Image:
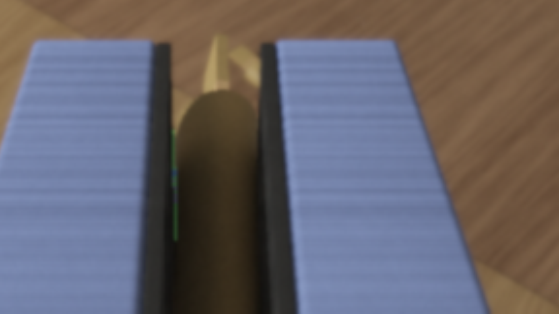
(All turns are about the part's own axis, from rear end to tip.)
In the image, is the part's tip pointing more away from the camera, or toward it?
away

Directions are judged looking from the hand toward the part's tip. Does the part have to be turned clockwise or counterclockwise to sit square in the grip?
counterclockwise

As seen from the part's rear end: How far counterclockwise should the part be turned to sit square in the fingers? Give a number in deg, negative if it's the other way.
11.0

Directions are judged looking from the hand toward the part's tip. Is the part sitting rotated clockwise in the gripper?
yes
